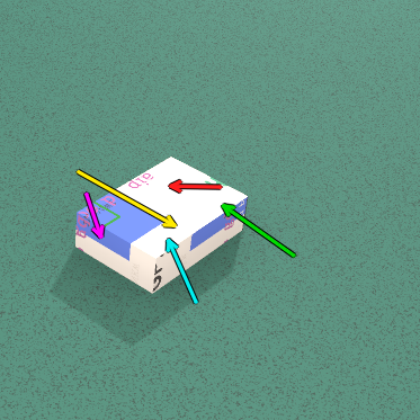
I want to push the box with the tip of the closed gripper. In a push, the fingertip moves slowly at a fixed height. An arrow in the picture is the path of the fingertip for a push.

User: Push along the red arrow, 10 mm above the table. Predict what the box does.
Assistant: It slides, and turns counterclockwise by about 25° (seen from above).
